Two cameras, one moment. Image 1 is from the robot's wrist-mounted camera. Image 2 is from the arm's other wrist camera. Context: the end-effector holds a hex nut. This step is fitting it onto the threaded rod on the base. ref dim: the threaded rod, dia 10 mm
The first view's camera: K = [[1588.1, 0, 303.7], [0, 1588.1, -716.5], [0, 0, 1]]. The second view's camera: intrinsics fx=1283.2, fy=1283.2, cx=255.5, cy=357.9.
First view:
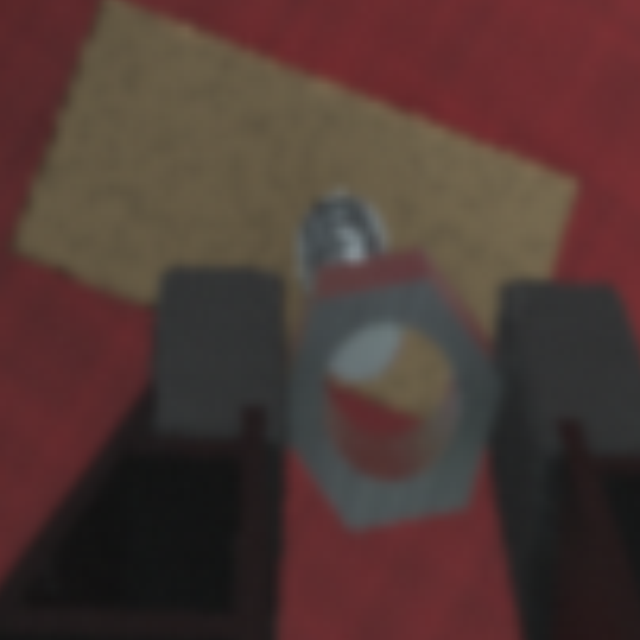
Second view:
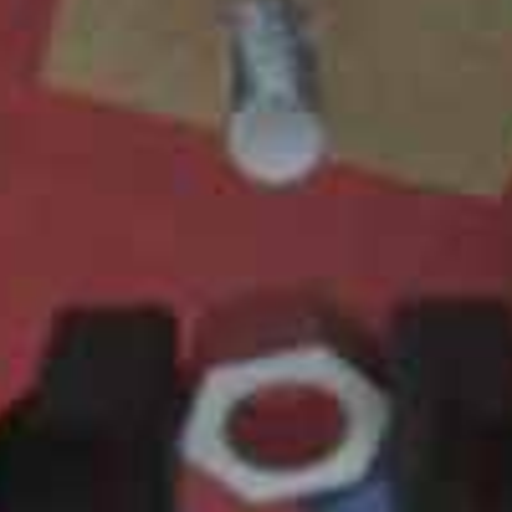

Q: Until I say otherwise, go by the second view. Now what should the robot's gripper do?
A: Tilt the hex nut's rear end 3° left, pivoting on its leading end. Move the hex nut 0.7 mm right and 6.7 mm to the near side. Then slide it straight on.
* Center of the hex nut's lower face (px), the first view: (386, 361)
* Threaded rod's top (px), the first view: (355, 328)
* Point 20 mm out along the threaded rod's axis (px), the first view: (371, 419)
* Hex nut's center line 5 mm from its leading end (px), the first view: (388, 384)
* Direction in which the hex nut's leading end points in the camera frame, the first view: [0.01, 0.27, 0.96]
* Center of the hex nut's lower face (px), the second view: (278, 360)
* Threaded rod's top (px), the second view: (276, 143)
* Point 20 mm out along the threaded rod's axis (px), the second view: (282, 259)
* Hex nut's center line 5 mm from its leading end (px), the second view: (283, 399)
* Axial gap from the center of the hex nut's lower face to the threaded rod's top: 25.9 mm
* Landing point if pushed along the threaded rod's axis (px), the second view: (272, 199)
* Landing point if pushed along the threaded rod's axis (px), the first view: (363, 253)
